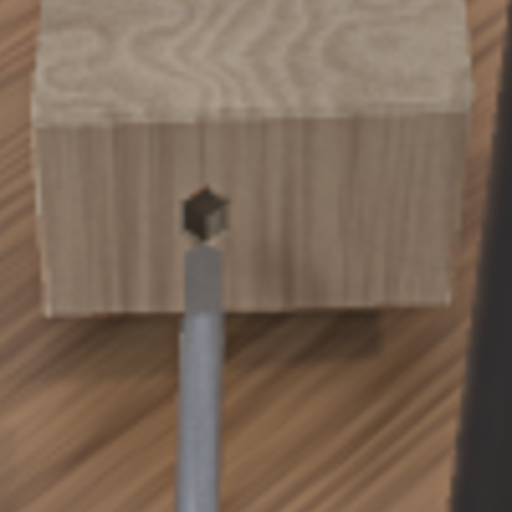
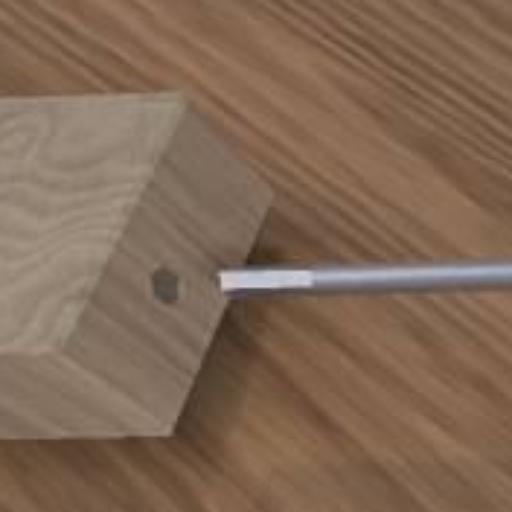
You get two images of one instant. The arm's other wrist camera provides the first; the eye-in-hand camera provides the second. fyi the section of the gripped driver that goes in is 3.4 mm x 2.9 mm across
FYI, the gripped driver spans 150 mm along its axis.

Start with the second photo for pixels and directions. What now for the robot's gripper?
It's lined up and straight, so push it straight in.
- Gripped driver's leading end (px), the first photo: (204, 263)
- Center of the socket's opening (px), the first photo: (206, 218)
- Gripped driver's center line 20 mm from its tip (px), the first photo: (199, 417)
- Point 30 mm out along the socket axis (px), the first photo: (199, 447)
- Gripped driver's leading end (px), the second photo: (229, 283)
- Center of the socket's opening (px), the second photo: (168, 286)
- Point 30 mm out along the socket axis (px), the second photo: (445, 278)
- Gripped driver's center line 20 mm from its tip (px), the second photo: (414, 277)
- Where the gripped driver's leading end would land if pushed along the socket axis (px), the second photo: (166, 284)
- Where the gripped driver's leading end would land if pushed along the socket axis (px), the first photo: (205, 214)
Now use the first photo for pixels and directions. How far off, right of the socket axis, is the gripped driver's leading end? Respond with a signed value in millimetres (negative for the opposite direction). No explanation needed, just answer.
0
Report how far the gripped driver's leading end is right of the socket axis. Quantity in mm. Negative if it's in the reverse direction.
0
